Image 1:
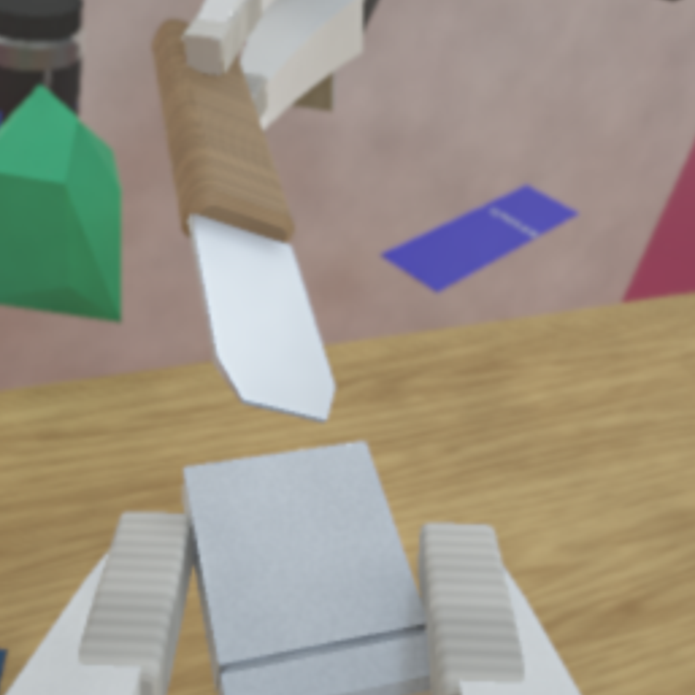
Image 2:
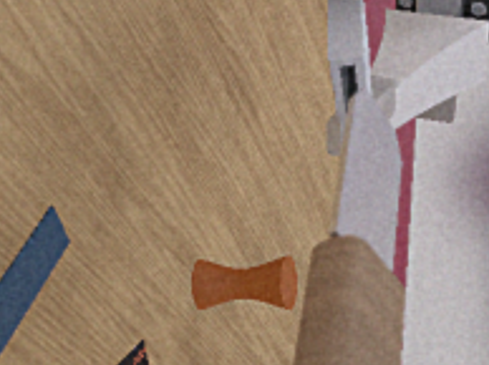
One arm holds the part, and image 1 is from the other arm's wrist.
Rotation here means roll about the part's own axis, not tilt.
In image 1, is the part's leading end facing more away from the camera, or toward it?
toward
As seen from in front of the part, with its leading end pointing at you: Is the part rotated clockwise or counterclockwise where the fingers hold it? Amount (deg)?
clockwise, 32°
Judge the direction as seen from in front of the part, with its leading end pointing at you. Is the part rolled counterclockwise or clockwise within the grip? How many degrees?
clockwise, 32°
